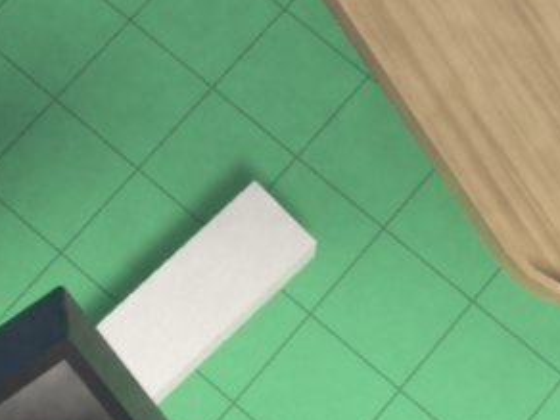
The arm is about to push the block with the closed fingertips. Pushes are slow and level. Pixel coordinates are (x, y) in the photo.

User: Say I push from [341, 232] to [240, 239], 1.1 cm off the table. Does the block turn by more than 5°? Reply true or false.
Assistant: true
